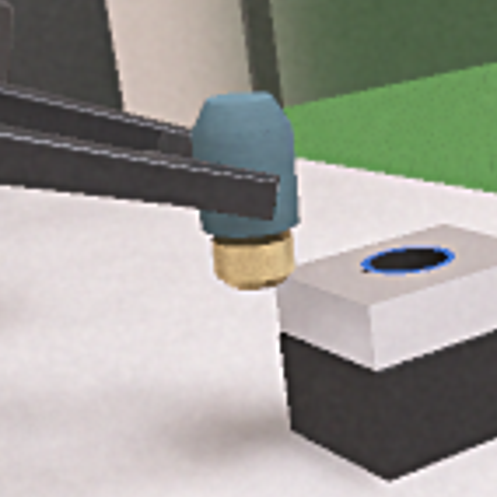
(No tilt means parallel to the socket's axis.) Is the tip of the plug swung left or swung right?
It's swung left.

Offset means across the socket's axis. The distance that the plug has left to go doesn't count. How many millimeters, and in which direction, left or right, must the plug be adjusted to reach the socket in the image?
36.5 mm, right
